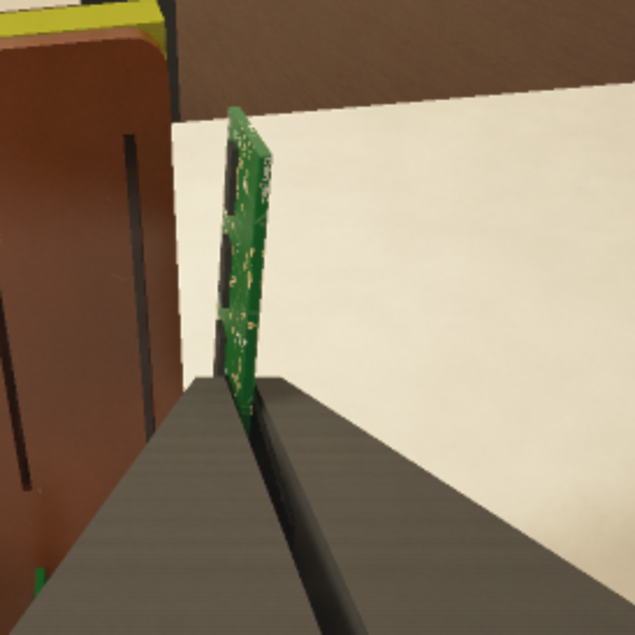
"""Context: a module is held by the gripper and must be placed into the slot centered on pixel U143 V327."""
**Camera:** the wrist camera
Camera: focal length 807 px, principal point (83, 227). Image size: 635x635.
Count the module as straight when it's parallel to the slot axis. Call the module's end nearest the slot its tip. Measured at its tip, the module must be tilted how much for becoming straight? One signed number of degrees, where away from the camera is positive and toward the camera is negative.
-9°

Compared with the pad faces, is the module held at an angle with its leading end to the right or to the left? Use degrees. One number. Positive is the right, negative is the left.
4
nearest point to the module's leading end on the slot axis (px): (145, 344)
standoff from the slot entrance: 5.4 mm
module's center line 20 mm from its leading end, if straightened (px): (241, 394)
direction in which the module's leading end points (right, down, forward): [0.07, -0.30, 0.95]
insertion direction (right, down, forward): [0.00, -0.44, 0.90]
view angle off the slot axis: 33°

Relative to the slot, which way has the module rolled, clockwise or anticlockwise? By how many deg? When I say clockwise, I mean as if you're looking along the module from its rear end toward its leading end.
5° clockwise

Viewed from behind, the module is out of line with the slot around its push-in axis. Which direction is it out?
Clockwise
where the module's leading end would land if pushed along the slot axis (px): (216, 303)
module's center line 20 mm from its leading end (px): (233, 377)

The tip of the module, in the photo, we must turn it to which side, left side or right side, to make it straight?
left

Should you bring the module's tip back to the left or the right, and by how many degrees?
The left, 2°

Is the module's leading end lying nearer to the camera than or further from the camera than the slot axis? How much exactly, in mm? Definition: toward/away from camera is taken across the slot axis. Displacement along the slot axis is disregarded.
2.2 mm nearer

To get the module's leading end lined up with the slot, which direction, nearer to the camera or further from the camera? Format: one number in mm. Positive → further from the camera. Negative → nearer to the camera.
2.2
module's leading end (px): (220, 320)
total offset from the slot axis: 13.4 mm
